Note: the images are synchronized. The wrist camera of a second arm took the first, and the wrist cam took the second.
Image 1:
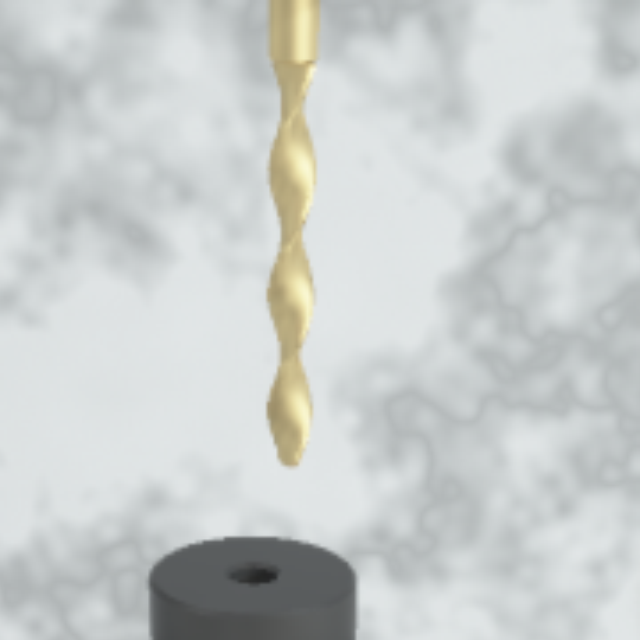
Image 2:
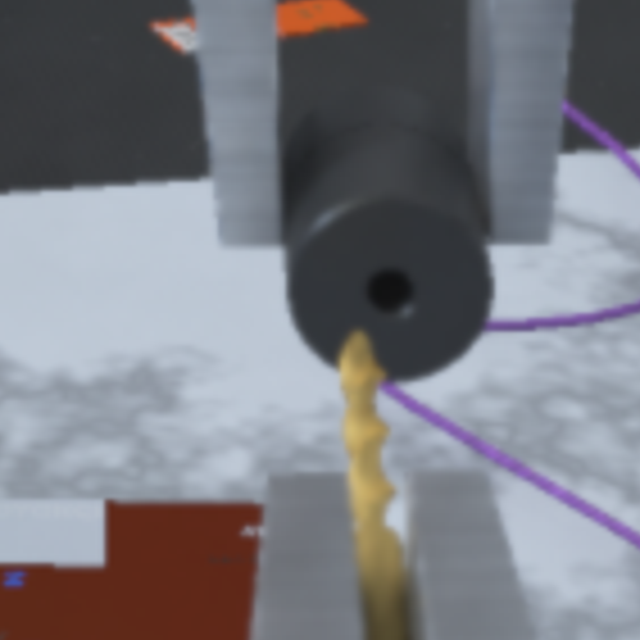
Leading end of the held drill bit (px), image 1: (288, 460)
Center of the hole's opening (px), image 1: (253, 573)
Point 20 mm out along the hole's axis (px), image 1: (251, 331)
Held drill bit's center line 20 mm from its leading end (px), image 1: (291, 204)
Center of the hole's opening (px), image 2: (391, 293)
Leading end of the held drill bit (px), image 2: (360, 351)
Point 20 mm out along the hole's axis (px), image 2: (405, 409)
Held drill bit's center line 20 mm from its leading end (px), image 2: (370, 474)
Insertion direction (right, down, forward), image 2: [-0.12, -0.60, 0.79]
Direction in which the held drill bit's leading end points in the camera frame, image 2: [-0.12, -0.59, 0.80]
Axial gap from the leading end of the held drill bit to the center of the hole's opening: 9.5 mm
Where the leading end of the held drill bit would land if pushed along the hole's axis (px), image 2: (355, 298)
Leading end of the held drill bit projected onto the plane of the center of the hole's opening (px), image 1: (288, 570)

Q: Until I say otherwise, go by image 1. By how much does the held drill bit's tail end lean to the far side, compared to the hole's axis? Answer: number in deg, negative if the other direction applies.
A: -0.9

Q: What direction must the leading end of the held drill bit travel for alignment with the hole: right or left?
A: Left

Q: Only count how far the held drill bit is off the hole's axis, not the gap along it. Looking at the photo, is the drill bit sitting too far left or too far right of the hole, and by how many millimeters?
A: Too far right, 2.9 mm
